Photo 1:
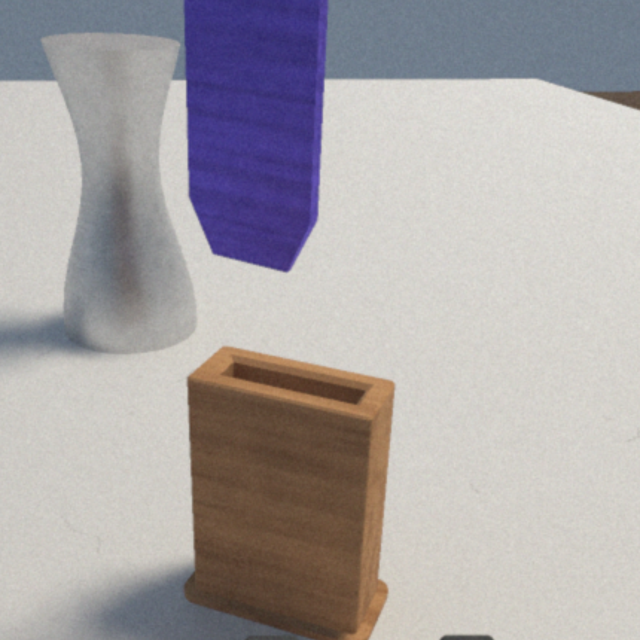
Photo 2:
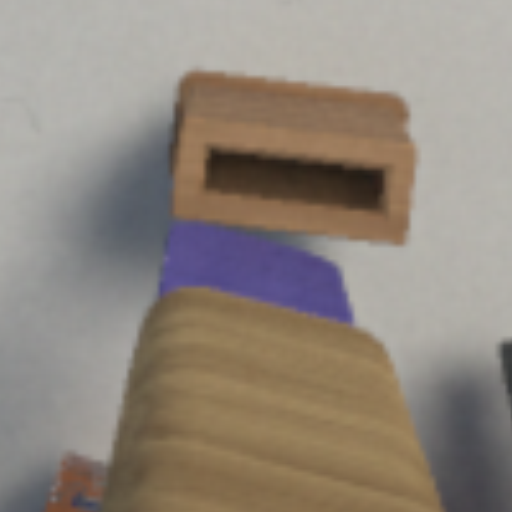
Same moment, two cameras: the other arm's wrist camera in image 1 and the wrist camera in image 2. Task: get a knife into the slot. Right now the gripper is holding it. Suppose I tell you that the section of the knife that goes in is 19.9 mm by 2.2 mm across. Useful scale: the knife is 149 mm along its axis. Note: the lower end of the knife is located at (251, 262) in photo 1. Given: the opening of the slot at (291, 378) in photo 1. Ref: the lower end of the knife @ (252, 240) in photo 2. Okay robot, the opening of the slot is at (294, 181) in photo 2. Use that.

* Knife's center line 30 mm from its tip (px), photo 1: (253, 40)
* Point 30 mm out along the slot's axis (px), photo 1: (296, 192)
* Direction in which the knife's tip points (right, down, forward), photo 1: [-0.07, 0.89, 0.45]
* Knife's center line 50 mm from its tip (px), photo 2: (257, 328)
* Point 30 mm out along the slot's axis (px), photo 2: (299, 220)
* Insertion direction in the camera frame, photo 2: [0.00, 0.01, 1.00]
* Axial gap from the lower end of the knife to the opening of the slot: 20 mm
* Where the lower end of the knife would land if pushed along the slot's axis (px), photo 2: (252, 213)
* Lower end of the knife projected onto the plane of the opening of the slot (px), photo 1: (251, 385)

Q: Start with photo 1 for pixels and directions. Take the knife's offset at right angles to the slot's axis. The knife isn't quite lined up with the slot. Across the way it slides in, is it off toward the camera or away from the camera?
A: toward

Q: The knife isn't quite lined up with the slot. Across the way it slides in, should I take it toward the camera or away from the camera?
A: away

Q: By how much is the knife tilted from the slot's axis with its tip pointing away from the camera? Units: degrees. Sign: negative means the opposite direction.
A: 0

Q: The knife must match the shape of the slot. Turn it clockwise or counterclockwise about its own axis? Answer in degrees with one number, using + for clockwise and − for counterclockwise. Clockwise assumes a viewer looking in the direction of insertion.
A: -8

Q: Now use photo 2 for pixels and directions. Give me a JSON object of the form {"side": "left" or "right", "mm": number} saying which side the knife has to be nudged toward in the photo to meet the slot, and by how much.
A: {"side": "right", "mm": 5}
